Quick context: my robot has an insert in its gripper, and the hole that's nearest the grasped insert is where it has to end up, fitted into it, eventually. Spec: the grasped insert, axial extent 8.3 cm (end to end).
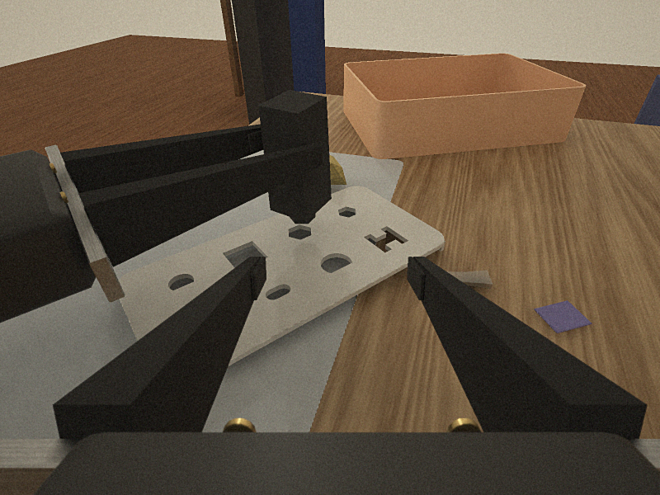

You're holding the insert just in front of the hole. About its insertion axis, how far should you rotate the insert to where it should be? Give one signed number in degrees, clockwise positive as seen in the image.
+22.9°
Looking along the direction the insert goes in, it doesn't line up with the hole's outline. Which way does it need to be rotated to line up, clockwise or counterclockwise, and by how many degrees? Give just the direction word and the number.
clockwise 22.9
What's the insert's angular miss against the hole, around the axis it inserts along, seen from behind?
22.9 degrees counterclockwise
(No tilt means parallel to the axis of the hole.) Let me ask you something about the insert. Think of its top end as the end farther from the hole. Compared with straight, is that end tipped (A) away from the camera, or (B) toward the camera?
B
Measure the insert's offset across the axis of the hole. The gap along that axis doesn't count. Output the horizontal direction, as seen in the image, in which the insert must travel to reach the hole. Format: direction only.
left
